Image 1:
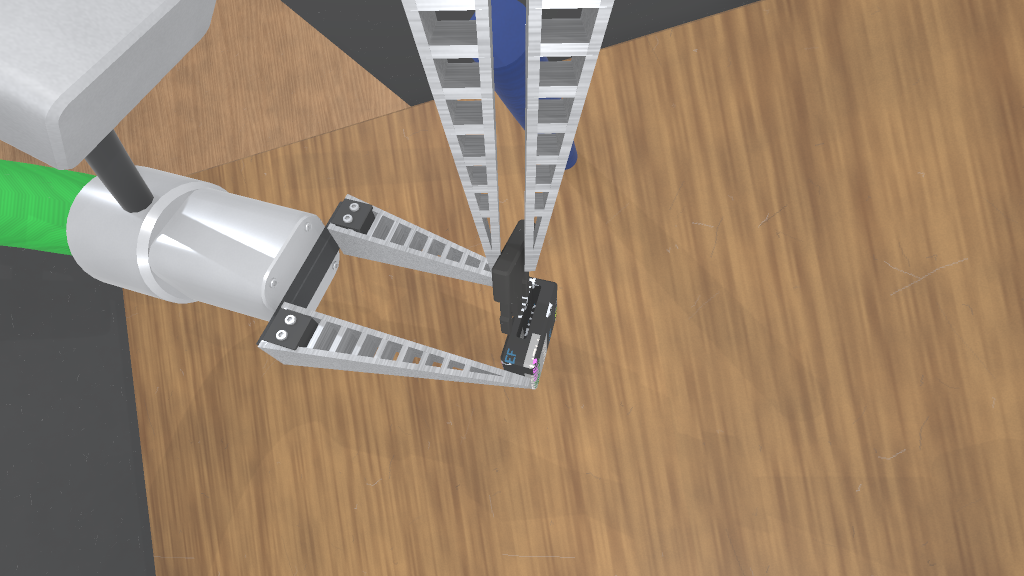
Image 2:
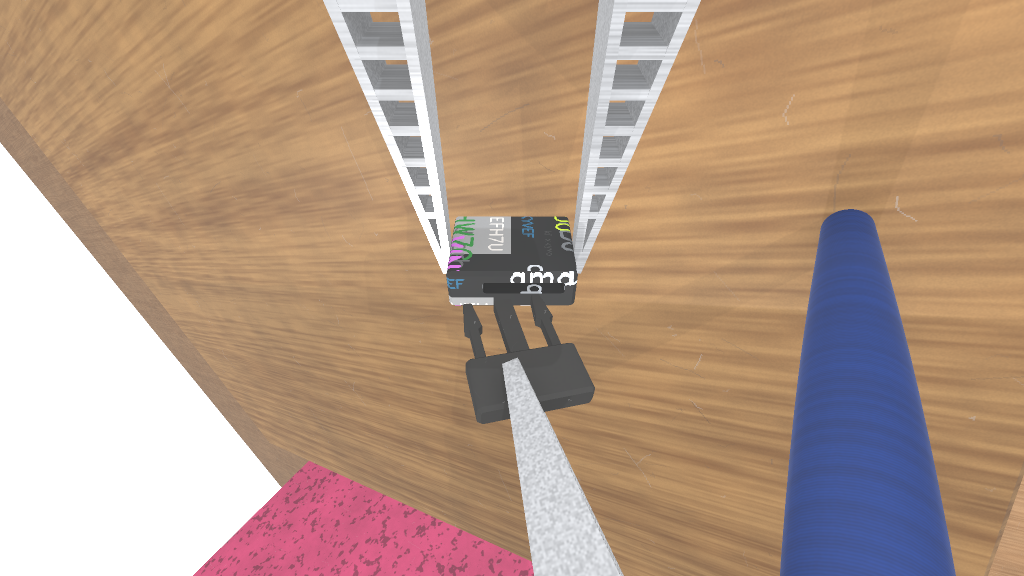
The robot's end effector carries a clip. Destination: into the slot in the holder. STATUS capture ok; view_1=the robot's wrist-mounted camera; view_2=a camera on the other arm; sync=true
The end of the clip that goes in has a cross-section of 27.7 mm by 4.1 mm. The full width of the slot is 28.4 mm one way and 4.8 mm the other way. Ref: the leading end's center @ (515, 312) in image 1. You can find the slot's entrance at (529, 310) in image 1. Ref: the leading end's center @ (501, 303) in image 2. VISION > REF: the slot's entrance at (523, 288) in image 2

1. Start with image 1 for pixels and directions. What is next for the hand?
Swing the clip's rear end 4.9° left and 13.8° closer to the camera, pivoting on its leading end. Roll it 3.1° counterclockwise, as seen from its rear end. Shift the clip 6.2 mm right and 5.5 mm farther from the camera. Then guide it straight in.
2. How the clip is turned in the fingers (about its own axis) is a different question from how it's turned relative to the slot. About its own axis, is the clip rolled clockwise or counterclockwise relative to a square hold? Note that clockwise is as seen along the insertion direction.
Clockwise
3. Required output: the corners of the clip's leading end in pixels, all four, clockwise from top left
(520, 291), (529, 293), (510, 335), (500, 332)
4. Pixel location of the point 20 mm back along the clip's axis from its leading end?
(515, 280)
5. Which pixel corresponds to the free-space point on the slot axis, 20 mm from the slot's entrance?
(527, 290)
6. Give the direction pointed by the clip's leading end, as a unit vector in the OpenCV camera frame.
[0.01, 0.68, 0.73]
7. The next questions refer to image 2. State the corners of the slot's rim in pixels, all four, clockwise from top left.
(482, 283), (565, 283), (564, 293), (483, 293)
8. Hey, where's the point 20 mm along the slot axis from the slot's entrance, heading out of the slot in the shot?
(525, 331)
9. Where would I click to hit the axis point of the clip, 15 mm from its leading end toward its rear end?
(513, 337)
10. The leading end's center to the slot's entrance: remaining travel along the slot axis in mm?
11.3 mm
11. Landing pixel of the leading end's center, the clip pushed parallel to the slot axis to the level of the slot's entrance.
(502, 280)
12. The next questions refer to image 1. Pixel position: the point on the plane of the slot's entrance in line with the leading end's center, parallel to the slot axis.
(517, 322)
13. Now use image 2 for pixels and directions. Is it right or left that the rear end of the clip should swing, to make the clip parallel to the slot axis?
Left
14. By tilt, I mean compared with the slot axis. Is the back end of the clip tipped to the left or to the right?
right
